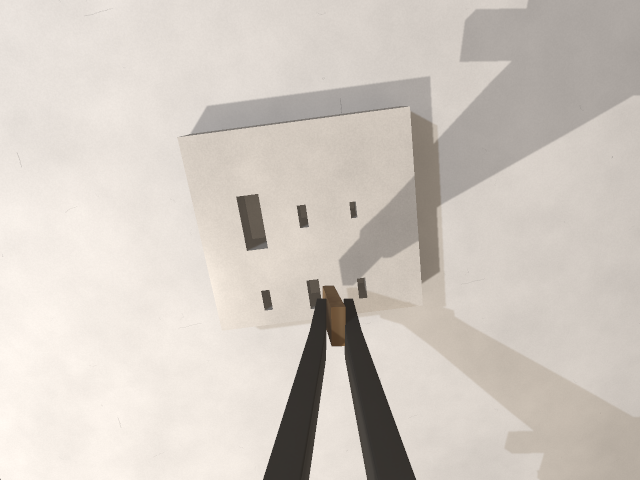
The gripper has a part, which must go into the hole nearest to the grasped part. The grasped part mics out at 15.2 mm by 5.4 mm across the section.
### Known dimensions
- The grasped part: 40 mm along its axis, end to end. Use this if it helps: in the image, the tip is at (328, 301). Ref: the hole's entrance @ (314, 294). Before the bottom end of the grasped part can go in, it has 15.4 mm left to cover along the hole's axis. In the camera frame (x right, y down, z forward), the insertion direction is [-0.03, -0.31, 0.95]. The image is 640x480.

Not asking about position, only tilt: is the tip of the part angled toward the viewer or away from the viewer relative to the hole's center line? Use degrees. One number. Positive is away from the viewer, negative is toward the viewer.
12

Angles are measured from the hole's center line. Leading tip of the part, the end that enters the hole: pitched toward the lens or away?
Away

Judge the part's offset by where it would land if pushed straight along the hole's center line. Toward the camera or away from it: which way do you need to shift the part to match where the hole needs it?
Away

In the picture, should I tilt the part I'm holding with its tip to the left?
No

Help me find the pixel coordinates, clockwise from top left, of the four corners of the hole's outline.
(306, 280), (318, 279), (322, 307), (310, 309)

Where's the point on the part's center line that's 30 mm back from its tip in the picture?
(335, 319)

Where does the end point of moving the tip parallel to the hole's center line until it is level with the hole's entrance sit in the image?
(327, 288)
